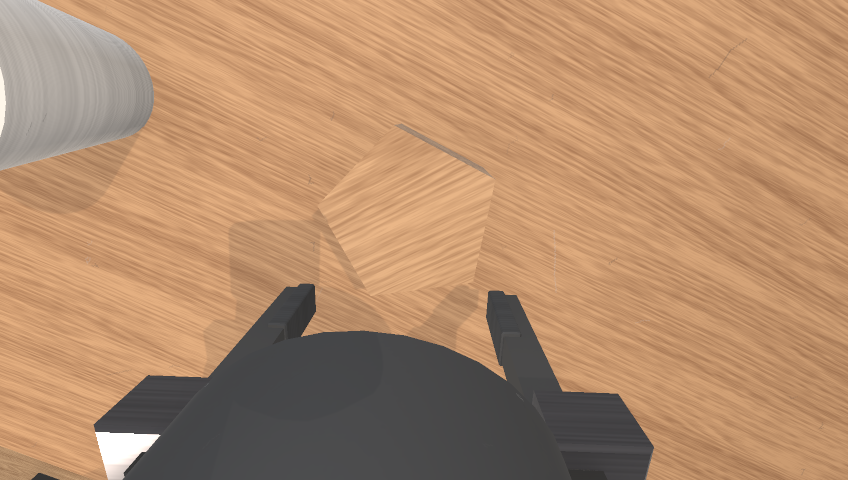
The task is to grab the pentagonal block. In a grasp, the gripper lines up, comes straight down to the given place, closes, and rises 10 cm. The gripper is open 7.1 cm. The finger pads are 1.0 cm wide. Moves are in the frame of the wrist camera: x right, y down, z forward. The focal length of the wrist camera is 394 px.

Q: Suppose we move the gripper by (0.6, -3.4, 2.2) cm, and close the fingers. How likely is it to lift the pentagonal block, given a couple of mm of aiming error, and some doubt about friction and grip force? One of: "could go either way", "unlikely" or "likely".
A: could go either way

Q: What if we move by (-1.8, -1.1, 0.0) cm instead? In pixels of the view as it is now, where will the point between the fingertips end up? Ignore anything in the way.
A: (357, 273)

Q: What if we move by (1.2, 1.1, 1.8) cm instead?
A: (430, 319)
